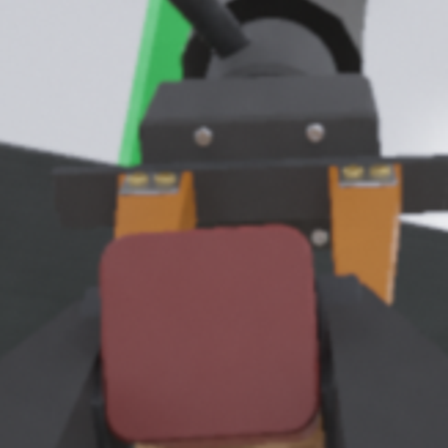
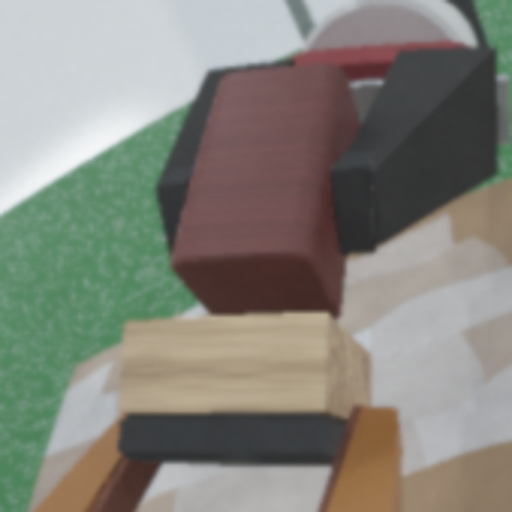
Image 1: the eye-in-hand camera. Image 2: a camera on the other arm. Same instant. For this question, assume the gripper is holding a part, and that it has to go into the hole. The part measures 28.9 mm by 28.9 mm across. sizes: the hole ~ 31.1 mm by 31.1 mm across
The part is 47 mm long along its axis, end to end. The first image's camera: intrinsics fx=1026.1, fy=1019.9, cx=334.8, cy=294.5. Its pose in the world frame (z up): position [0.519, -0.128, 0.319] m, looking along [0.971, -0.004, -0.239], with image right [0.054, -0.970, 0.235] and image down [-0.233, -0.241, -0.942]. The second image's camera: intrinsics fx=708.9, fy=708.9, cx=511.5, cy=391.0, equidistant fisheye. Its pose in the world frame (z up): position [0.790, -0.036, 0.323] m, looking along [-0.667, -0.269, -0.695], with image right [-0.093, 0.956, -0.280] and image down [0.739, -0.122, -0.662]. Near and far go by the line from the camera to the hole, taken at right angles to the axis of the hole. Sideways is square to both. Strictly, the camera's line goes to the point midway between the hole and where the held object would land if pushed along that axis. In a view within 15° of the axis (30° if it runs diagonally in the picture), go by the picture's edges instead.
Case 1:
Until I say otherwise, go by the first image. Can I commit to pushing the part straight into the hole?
No. Tilt the part's tail end 3 deg to the right and 12 deg further from the camera, pivoting on its tip. Then push it straight in.
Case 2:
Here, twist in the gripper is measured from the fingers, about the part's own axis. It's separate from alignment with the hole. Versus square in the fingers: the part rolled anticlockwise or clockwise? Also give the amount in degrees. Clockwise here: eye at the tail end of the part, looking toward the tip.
0 deg
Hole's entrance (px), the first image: (236, 379)
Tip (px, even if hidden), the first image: (236, 365)
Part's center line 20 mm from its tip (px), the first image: (226, 353)
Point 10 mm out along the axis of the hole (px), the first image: (232, 363)
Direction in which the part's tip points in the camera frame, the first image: [-0.02, 0.16, 0.99]
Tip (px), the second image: (258, 294)
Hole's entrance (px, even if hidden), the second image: (258, 338)
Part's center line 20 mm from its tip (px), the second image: (273, 208)
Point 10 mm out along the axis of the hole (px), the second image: (261, 287)
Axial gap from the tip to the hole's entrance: 8.5 mm
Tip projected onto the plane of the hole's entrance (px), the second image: (255, 338)
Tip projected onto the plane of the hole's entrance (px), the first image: (239, 379)
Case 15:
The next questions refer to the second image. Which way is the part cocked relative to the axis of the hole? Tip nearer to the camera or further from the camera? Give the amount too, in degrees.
11 deg nearer
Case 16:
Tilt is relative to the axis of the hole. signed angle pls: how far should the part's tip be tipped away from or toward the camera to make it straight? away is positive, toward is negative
+11°
